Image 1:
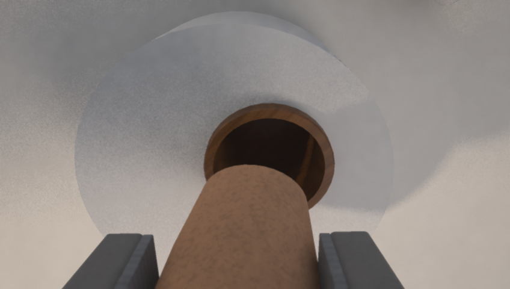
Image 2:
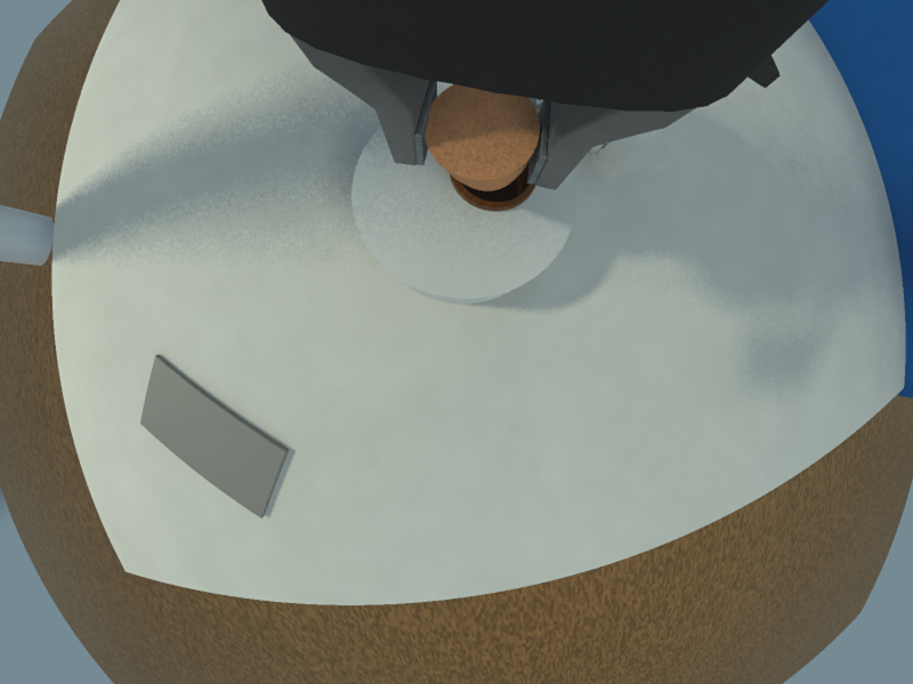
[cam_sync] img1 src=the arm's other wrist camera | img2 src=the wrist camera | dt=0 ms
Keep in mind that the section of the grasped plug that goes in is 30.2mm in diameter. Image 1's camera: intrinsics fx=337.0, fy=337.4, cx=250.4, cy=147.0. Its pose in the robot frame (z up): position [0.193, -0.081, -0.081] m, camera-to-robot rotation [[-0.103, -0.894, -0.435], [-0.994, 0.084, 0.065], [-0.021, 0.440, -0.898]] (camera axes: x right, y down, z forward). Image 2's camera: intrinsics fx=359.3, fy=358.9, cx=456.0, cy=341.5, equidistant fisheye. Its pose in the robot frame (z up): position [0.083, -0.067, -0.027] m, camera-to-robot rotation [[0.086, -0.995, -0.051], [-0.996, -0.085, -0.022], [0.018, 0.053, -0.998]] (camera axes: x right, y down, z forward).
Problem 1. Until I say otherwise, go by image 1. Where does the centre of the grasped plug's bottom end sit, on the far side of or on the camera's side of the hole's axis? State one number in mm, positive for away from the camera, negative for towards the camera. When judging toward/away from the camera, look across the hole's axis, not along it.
2.5
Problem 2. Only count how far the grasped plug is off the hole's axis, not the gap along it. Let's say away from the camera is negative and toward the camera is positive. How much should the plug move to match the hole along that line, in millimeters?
+2.5 mm
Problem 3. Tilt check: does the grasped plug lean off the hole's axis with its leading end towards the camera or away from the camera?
Towards
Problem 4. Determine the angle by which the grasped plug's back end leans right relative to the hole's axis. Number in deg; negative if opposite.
-6
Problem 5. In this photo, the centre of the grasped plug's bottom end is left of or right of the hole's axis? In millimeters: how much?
4.0 mm left
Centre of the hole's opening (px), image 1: [268, 170]
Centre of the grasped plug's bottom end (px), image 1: [253, 204]
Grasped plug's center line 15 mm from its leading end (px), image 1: [245, 258]
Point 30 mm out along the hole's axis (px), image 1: [272, 247]
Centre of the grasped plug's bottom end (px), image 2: [486, 157]
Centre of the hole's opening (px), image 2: [494, 167]
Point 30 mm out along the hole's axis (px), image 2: [505, 130]
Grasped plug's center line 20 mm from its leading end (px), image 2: [484, 141]
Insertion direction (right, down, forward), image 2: [-0.02, -0.05, 1.00]
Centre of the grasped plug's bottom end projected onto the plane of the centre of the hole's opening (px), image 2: [483, 170]
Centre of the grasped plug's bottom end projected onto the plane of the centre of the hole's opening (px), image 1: [254, 178]
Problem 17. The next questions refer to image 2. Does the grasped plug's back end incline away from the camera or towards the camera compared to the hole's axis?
Towards
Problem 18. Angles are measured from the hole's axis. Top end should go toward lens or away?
away
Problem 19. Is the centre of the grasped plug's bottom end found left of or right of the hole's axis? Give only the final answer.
Left
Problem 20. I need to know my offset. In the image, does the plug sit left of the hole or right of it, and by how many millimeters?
Left of it, 3.8 mm
